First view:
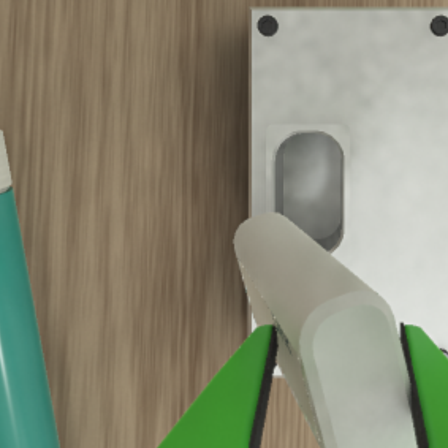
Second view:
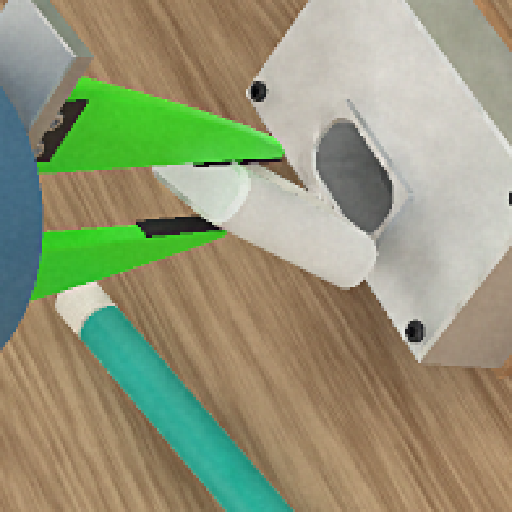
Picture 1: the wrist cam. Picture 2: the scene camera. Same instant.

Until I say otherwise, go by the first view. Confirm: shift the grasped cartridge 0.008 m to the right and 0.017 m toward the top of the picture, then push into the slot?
No. Tilt the grasped cartridge's tail end 18.5° to the left and 3.1° toward the top of the picture, pivoting on its leading end. Turn it 14.9° clockwise, as seen from its tail end. Then make that move, and guide it straight in.
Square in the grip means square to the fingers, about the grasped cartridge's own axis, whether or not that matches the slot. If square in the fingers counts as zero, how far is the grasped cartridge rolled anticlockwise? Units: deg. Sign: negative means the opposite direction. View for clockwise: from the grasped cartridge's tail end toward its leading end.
14.3
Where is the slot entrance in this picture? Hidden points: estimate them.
(308, 194)
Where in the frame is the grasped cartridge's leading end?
(272, 271)
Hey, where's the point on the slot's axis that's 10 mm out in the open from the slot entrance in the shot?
(306, 199)
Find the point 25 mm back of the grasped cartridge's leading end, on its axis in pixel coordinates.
(298, 305)
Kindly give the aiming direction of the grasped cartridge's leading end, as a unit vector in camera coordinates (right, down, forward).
[-0.32, -0.05, 0.95]
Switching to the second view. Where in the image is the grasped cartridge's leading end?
(332, 243)
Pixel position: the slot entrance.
(351, 176)
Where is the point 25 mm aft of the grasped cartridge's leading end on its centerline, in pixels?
(281, 216)
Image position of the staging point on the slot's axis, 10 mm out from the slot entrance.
(323, 173)
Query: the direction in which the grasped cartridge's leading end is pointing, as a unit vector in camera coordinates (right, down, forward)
[0.53, 0.30, 0.79]
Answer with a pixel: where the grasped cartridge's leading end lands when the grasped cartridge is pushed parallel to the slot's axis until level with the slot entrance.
(366, 247)
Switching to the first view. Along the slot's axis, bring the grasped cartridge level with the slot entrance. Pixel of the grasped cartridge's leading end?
(277, 260)
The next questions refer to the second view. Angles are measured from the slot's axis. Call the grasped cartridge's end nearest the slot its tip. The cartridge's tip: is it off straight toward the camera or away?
Away, by 14.5°.
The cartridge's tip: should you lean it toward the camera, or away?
toward
